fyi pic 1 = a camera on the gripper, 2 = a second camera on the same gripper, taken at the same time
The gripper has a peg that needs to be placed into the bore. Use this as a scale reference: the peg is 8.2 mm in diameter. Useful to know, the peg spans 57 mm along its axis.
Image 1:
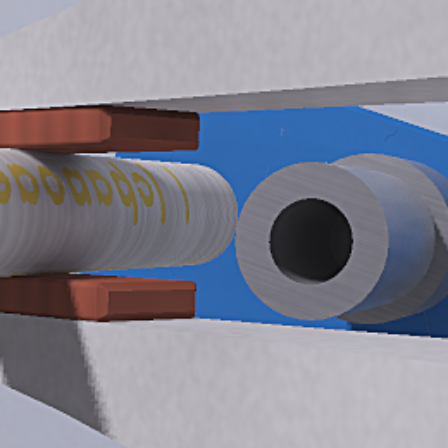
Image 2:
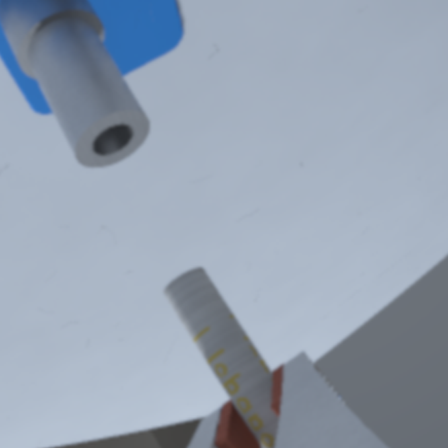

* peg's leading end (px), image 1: (191, 214)
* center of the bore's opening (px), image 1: (310, 241)
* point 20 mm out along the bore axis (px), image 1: (255, 243)
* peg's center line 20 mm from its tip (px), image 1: (78, 213)
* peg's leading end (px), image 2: (183, 281)
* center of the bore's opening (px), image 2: (112, 140)
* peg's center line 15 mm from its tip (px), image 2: (230, 354)
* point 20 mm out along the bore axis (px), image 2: (160, 223)
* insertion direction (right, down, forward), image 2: [-0.51, -0.70, 0.50]
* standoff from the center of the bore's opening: 30.2 mm
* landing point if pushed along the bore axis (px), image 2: (110, 152)
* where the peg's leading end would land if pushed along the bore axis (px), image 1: (286, 217)
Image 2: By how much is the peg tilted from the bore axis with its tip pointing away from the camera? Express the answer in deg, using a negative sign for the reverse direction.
-5
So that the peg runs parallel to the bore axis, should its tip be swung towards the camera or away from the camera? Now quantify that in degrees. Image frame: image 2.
5 degrees away
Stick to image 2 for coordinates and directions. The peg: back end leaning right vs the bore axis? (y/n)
yes
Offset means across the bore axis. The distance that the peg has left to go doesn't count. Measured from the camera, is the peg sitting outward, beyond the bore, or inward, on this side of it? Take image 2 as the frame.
Outward
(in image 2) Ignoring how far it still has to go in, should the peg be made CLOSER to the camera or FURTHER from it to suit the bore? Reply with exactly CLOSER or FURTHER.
CLOSER
